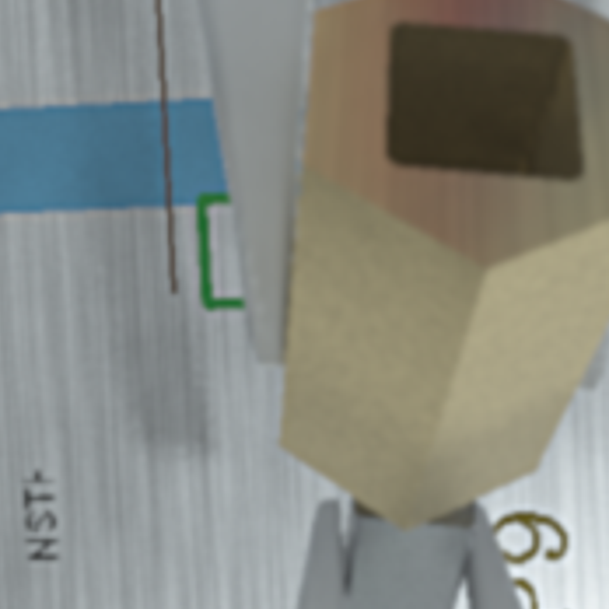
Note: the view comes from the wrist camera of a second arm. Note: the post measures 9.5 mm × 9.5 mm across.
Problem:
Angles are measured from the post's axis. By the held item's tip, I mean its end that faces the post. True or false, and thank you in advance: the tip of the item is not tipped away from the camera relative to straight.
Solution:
False

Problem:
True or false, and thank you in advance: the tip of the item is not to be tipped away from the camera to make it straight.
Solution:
True

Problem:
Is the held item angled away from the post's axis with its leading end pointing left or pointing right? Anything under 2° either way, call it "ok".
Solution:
Left

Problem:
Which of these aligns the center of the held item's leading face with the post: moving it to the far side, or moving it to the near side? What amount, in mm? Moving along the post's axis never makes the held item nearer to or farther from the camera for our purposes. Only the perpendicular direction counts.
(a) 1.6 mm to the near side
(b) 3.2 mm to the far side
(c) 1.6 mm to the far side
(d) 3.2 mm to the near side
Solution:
c

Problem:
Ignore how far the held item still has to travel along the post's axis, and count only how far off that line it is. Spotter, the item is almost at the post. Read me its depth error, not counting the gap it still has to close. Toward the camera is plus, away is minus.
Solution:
+1.6 mm

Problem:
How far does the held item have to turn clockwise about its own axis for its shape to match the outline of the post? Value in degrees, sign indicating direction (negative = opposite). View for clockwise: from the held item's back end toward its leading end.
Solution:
1

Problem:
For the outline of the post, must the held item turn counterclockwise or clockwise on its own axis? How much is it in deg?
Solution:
1° clockwise
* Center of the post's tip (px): (415, 469)
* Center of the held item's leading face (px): (407, 393)
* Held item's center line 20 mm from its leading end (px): (445, 244)
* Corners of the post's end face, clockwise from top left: (358, 414), (473, 426), (476, 529), (353, 516)
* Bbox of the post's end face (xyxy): [353, 414, 476, 529]
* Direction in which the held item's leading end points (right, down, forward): [-0.01, 0.62, 0.78]
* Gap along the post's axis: 11.5 mm
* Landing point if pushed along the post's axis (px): (393, 482)
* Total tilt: 11°
